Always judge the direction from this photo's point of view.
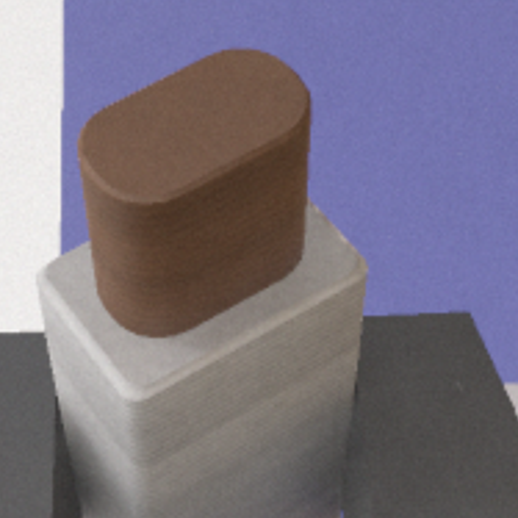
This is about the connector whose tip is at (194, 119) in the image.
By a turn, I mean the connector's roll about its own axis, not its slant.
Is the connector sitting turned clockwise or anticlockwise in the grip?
anticlockwise

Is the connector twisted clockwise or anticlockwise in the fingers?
anticlockwise
